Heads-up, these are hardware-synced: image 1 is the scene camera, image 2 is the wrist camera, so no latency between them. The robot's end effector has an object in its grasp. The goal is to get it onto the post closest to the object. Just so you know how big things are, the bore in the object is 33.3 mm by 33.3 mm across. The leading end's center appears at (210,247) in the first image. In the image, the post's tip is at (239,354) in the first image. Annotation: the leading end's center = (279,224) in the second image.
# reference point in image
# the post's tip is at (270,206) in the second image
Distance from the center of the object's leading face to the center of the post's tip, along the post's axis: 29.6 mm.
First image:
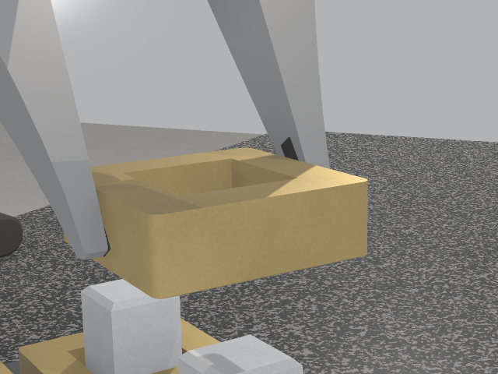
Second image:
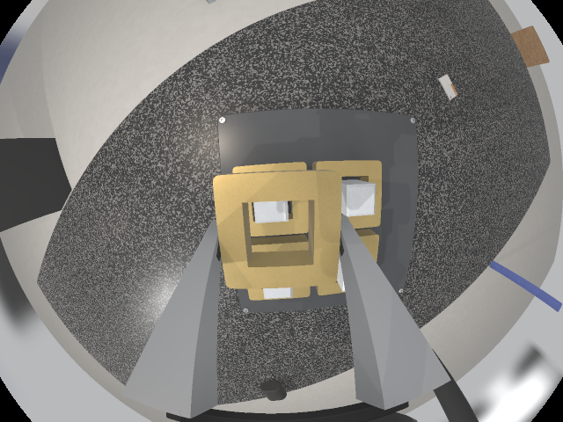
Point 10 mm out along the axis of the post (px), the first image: (238,319)
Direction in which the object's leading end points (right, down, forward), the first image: [0.02, 0.98, 0.22]
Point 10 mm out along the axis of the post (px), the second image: (270,209)
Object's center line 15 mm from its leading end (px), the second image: (279,232)
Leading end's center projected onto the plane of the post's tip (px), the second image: (278,212)
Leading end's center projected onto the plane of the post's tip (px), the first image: (213,353)

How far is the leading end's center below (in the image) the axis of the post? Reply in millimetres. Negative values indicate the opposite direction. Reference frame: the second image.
4.4

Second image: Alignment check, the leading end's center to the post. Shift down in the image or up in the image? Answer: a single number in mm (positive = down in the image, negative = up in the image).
-4.4

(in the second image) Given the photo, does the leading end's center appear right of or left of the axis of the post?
Right

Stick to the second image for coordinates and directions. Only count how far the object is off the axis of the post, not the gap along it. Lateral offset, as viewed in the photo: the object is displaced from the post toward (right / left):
Right

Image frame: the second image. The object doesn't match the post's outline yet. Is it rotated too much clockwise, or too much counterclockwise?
It's rotated too much clockwise.

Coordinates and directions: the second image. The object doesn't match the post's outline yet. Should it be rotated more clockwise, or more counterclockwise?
It should be rotated more counterclockwise.
